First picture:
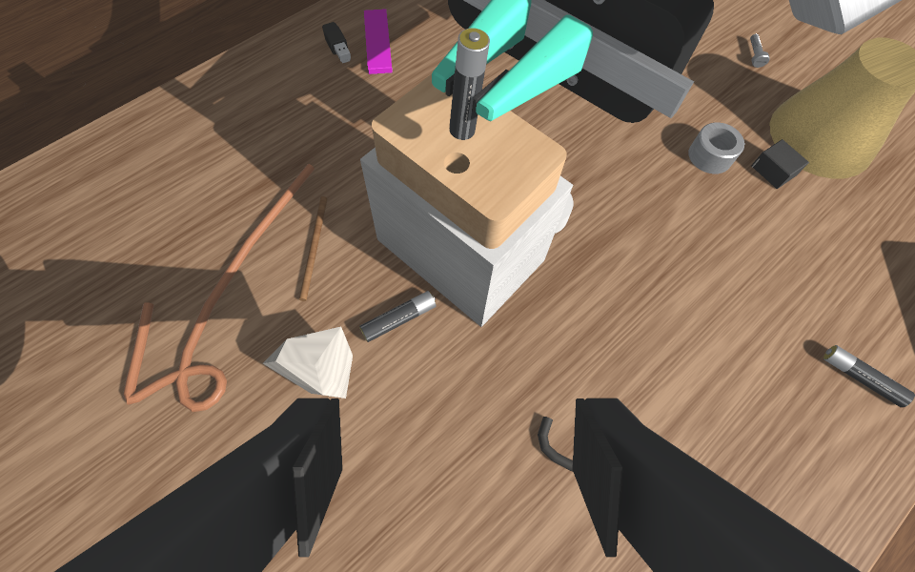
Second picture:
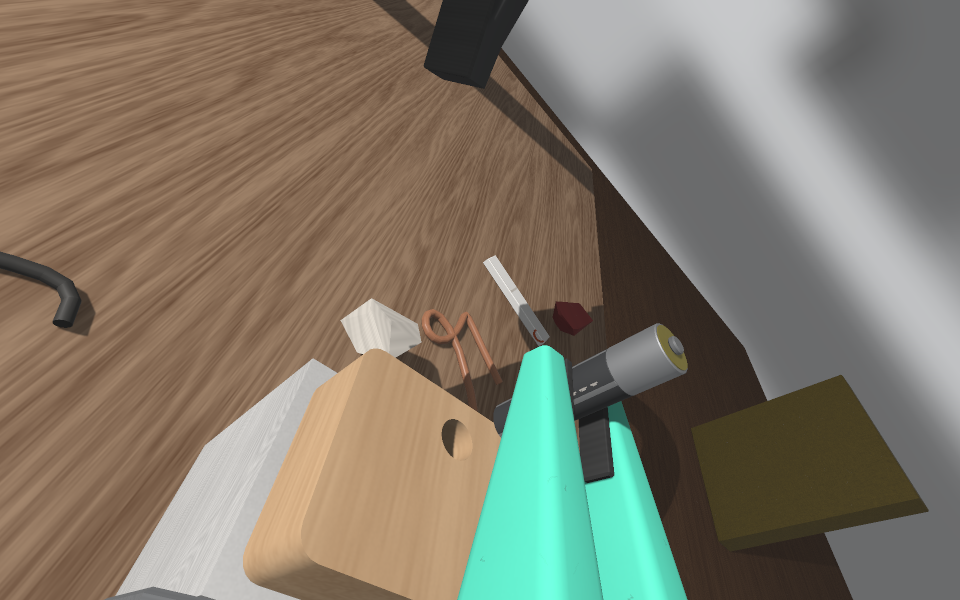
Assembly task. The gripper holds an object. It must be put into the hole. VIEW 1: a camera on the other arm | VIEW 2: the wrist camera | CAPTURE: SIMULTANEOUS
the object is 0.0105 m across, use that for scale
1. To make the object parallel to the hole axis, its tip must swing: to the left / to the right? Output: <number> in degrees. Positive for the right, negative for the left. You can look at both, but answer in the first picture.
3
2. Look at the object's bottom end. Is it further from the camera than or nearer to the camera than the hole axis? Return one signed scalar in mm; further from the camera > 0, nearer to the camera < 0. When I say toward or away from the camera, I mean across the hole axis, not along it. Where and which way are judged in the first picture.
2
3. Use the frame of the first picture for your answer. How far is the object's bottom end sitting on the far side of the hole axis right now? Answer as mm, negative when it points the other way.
2
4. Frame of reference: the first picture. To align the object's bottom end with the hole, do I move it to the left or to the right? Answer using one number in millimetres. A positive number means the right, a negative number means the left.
-2
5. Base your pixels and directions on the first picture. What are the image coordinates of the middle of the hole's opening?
(456, 163)
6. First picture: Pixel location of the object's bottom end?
(462, 130)
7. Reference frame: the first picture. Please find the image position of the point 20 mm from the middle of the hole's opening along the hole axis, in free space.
(458, 131)
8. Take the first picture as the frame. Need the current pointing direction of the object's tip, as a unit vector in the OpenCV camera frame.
[-0.08, 0.42, 0.91]
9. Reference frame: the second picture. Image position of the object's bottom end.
(507, 424)
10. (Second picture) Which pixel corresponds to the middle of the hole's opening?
(457, 439)
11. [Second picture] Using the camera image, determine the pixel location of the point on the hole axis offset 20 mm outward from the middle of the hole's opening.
(513, 412)
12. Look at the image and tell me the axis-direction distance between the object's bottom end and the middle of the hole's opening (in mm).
18 mm
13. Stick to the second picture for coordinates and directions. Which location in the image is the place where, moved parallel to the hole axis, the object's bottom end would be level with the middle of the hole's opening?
(456, 448)
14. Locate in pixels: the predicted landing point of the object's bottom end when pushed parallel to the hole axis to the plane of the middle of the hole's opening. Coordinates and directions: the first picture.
(460, 159)
